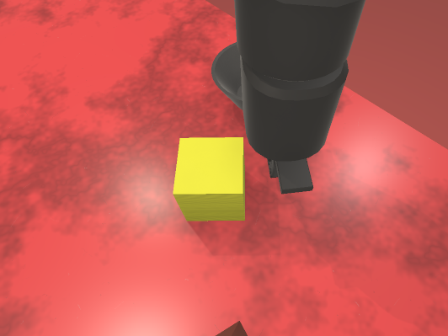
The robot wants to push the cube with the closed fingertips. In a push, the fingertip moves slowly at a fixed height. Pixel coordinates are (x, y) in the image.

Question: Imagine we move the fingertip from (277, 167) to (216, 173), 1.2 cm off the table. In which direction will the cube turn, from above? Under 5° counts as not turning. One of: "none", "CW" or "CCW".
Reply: CCW
